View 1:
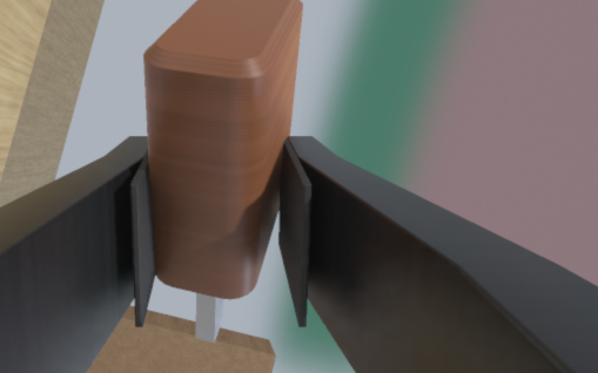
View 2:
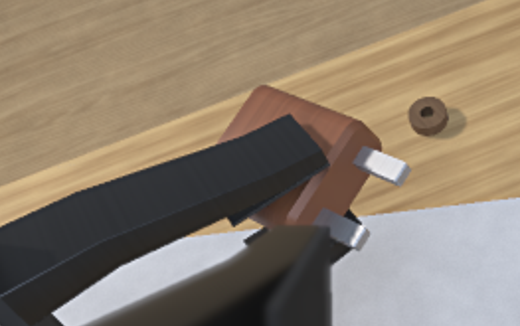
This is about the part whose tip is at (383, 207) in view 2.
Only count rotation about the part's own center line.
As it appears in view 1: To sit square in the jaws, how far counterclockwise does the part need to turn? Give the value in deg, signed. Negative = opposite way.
16
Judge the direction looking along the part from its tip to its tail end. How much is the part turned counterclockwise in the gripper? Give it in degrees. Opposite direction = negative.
16
